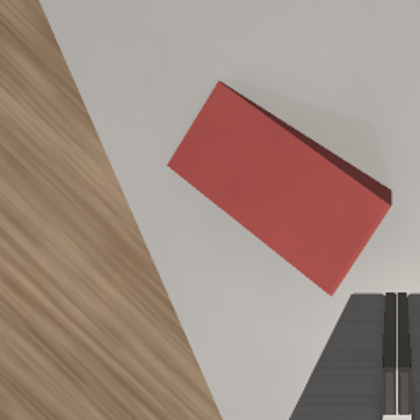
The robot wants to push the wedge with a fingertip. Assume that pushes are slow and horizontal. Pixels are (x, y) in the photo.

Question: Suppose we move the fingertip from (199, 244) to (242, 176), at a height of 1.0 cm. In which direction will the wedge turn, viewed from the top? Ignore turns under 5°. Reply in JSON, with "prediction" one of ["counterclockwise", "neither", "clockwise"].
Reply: {"prediction": "clockwise"}
